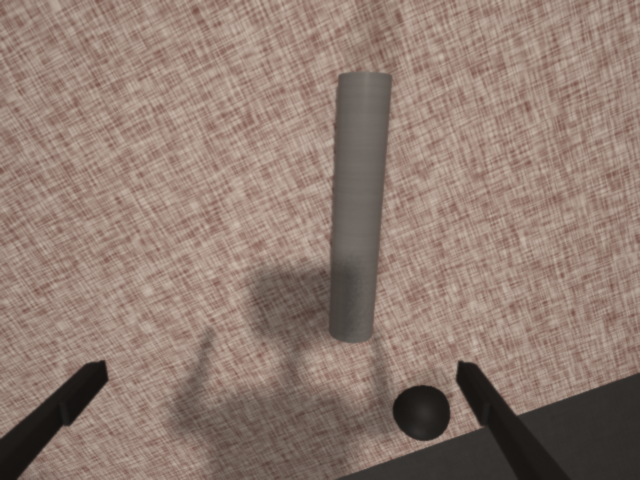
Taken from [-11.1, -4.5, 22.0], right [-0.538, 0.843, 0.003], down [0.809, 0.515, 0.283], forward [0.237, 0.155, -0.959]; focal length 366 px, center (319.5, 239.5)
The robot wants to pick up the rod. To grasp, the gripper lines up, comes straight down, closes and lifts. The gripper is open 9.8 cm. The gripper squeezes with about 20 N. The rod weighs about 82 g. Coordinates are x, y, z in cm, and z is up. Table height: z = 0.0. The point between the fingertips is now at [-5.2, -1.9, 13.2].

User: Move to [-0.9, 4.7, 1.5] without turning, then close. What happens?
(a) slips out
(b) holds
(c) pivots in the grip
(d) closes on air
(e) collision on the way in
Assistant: d

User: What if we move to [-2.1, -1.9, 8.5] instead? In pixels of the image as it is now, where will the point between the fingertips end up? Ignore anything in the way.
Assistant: [256, 353]
